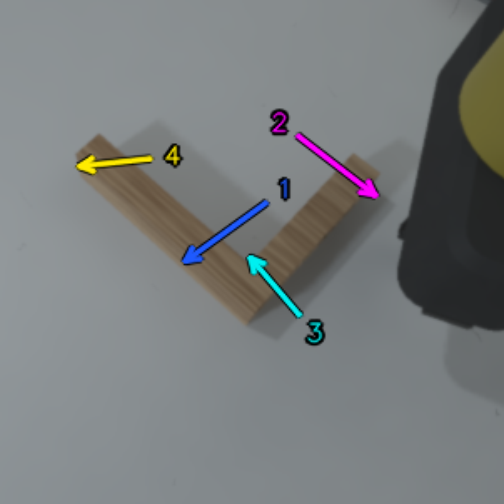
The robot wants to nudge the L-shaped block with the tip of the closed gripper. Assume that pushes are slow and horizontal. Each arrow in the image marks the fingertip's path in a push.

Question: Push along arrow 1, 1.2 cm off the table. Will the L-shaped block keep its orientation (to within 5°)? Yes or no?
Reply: Yes
